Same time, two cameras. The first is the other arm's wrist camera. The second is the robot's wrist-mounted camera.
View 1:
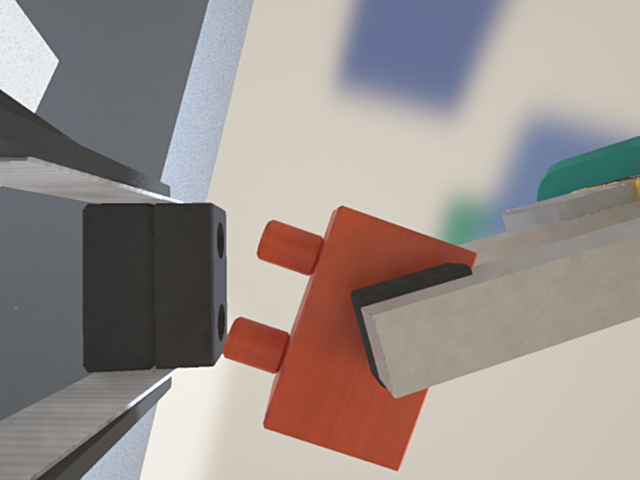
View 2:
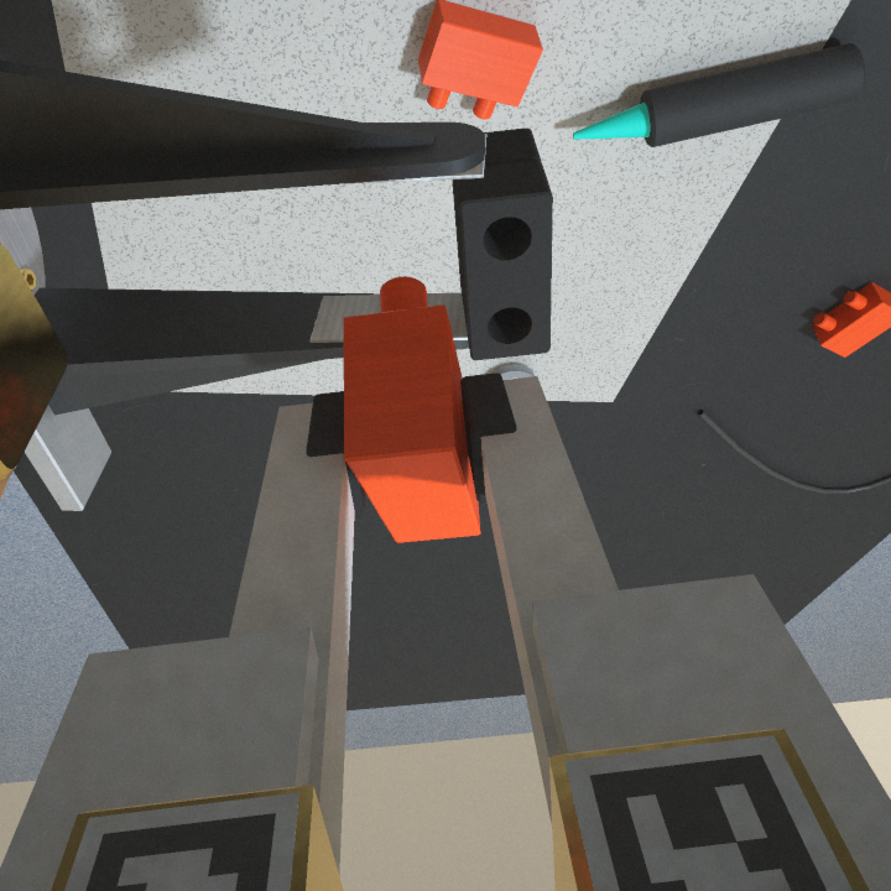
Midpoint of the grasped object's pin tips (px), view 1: (246,287)
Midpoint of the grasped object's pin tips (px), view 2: (412,319)
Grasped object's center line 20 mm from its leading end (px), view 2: (417,432)
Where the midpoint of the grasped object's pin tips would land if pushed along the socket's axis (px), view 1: (201,288)

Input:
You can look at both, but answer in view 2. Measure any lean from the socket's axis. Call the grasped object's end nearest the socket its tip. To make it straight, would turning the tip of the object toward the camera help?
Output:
No

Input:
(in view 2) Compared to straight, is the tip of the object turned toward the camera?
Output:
Yes
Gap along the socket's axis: 7 mm
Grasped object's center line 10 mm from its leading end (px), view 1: (303,306)
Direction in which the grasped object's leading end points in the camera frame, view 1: [-0.94, -0.33, -0.04]
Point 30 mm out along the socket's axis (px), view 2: (534,407)

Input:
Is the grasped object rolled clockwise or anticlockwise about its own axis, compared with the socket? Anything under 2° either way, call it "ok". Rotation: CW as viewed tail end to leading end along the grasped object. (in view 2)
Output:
Anticlockwise

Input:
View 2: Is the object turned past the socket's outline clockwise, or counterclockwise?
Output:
counterclockwise

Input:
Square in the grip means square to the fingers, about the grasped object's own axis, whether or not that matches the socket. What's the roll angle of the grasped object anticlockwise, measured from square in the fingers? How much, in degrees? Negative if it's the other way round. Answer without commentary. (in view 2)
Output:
+5
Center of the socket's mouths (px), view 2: (508,284)
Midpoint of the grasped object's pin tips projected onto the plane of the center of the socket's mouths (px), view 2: (411,293)
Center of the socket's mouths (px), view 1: (221,281)
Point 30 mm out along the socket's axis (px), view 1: (362,277)

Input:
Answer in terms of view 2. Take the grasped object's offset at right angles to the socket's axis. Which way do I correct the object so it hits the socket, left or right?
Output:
right

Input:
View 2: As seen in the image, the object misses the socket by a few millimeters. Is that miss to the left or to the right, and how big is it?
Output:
To the left, 16 mm
